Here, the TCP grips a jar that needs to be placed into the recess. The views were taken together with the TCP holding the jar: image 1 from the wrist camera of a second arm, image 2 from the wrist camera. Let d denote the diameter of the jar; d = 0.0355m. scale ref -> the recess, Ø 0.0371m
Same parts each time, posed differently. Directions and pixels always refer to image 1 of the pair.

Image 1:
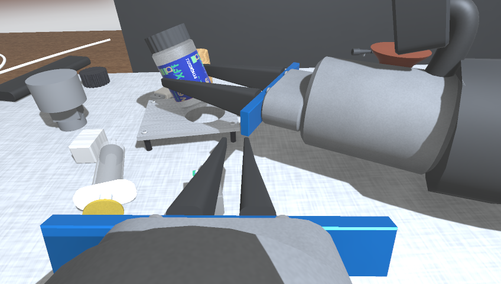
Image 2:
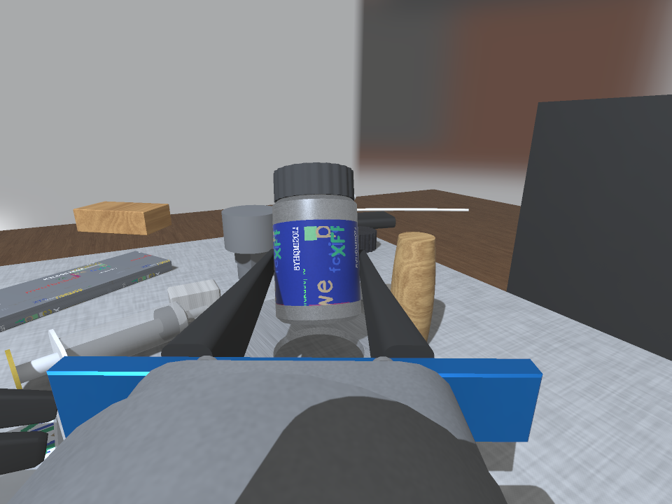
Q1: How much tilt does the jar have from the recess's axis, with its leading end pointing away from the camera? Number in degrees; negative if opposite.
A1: -11.0
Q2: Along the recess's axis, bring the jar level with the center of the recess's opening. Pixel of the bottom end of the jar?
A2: (198, 110)

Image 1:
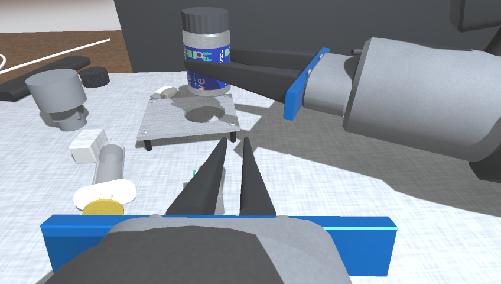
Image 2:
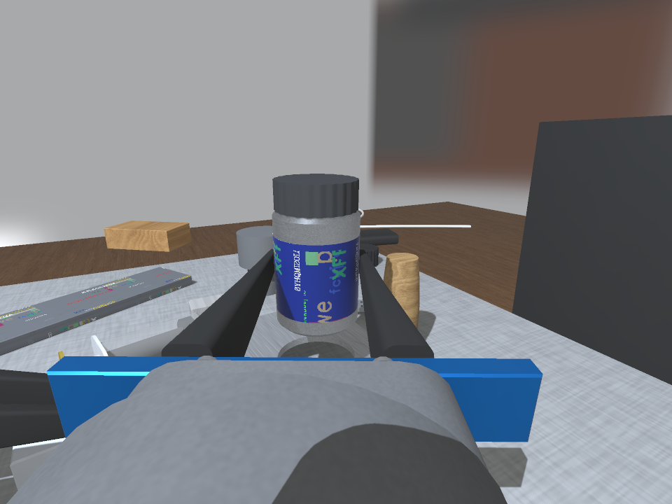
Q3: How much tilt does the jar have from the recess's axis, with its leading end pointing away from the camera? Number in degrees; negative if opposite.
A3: +0.5
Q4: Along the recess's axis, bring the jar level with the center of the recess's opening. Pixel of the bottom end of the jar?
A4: (212, 113)
